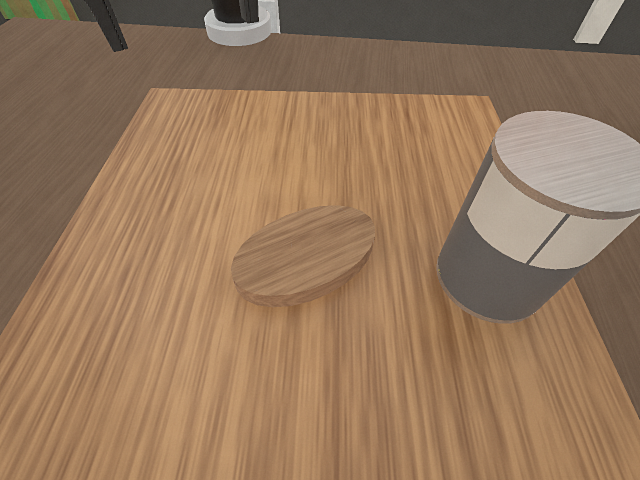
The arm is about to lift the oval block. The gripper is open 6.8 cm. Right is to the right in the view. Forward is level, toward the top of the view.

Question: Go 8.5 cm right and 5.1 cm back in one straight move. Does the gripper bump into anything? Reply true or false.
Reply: false
